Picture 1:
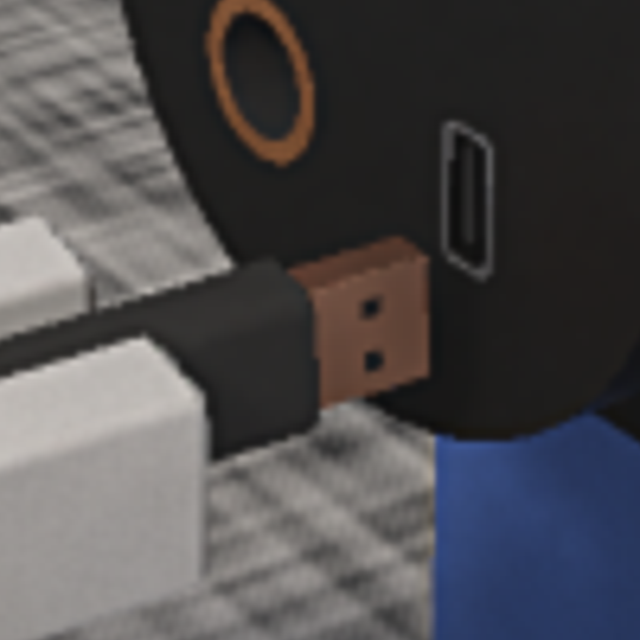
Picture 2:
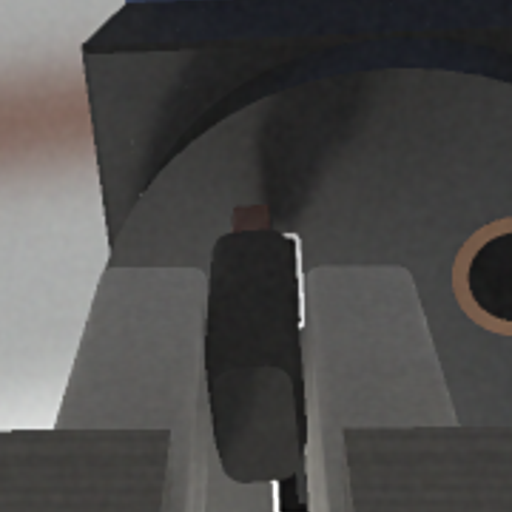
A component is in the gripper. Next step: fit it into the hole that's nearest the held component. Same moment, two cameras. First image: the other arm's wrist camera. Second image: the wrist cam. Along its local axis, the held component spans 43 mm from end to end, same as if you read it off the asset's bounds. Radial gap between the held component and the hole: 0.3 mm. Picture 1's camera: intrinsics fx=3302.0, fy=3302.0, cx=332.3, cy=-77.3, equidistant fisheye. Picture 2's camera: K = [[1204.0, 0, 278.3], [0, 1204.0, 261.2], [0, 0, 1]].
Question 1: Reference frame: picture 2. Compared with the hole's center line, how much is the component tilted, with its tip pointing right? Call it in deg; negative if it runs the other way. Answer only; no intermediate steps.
-7
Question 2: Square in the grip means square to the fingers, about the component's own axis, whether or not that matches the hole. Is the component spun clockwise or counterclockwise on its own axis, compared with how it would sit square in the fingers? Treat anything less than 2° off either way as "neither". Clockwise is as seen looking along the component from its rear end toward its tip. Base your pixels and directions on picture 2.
Counterclockwise
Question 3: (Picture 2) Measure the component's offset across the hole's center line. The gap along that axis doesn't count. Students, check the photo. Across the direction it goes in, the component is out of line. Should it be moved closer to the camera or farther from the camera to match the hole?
Farther
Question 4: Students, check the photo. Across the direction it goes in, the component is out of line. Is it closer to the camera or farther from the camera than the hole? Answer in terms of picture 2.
Closer
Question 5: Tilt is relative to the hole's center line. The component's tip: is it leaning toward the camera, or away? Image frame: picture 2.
away
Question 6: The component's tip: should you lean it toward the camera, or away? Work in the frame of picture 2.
toward
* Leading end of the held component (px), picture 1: (416, 305)
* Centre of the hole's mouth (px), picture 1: (467, 200)
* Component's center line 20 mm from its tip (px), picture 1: (211, 370)
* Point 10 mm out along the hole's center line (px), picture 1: (376, 233)
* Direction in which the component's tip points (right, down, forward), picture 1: [0.87, -0.23, 0.44]
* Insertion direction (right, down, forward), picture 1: [0.80, -0.24, 0.55]
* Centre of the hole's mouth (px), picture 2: (278, 281)
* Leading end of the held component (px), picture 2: (255, 250)
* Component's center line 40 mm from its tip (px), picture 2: (256, 409)
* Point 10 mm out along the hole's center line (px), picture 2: (269, 316)
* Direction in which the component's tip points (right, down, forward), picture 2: [-0.02, -0.37, 0.93]
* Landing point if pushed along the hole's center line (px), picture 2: (262, 229)
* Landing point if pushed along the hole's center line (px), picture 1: (477, 281)
